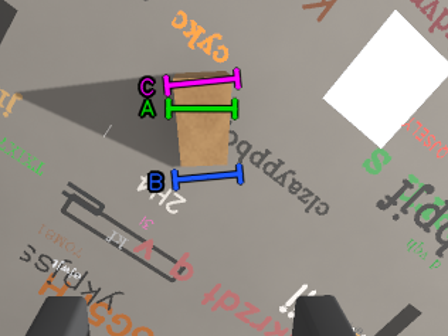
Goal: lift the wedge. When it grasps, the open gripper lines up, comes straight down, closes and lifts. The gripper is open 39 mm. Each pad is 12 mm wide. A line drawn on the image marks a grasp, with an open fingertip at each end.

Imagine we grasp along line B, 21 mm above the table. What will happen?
The fingers miss it, and close on air.
